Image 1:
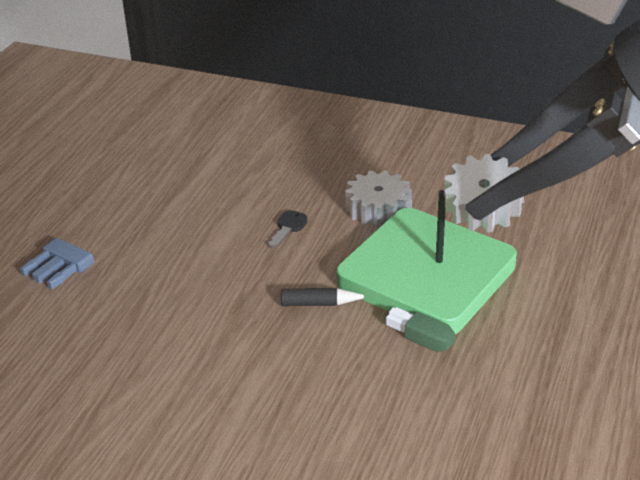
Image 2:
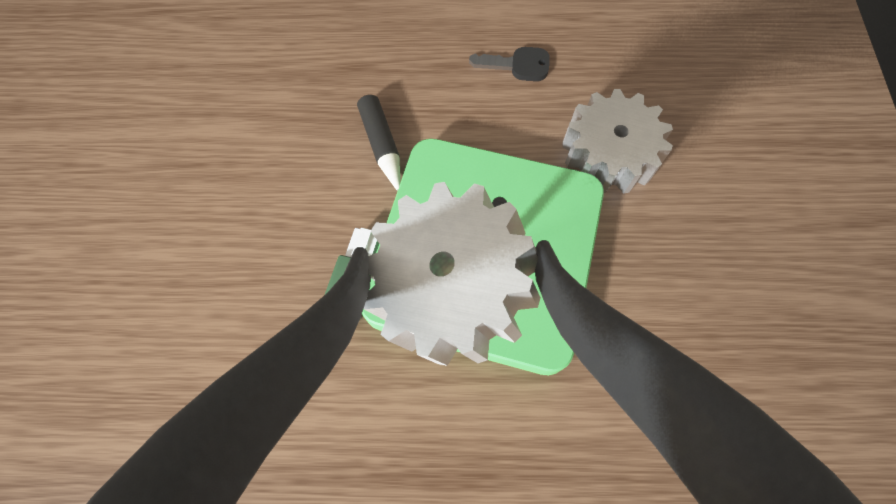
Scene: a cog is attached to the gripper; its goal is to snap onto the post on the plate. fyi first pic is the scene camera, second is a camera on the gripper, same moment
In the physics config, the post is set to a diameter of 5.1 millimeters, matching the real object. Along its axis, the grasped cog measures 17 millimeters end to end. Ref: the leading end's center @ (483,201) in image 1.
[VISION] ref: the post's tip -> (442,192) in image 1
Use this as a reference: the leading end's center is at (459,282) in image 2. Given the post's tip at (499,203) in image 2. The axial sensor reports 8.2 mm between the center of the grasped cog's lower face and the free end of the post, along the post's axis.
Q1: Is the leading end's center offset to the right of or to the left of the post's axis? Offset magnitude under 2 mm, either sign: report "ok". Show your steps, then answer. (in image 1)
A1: Leading end at (483,201), post at (442,192)
Gap along the axis ≈ 8.2 mm
Pushed straight on, it lands at (483,212)
Its miss has a component of 41.7 px right
Scale that way ≈ 1.59 px/mm
Offset = 41.7 / 1.59 = 26.2 mm
Final answer: Right
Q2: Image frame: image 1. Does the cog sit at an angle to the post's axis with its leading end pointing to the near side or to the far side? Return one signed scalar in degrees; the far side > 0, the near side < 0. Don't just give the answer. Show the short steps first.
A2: If it were straight, the cog would be seen about 55° from end-on
It's seen about 40° from end-on
Its top leans 55 - 40 = 15° to the near side, so its leading end points to the far side
Final answer: +15
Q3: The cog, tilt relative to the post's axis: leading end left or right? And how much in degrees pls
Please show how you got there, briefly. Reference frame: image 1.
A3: Leading end at (483,201)
10 mm back along its center line: (484,191)
If it were straight, that would be at (484,188)
The difference has a component of 0.9 px left
At about 1.65 px/mm, that's 0.9 / 1.65 = 0.5 mm
Its top leans asin(0.5 / 10) = 3° that way, so its leading end points right
Final answer: Right, 3 degrees
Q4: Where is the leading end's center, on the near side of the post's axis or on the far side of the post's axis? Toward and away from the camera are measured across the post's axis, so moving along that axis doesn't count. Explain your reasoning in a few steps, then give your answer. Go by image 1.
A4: Image 1: leading end at (483,201), post at (442,192)
Image 2: leading end at (459,282), post at (499,203)
Let g be the gap along the axis, d the offset away from image 1's camera, and s the offset to the right in image 1
s ≈ 26.2 mm
In image 1 it looks -4.8 mm out along the axis: 0.82 g + 0.57 d - 0.01 s = -4.8
In image 2 it looks -7.8 mm across the axis (right is positive): 0.92 d + 0.39 s = -7.8
Solving: g = 8.1 mm, d = -19.6 mm
Final answer: Near side
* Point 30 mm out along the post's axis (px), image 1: (444,152)
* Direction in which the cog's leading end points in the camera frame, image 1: [0.12, 0.61, 0.78]
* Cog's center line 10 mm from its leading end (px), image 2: (449,272)
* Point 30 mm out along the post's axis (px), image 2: (508,155)
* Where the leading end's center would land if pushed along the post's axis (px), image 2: (459,290)
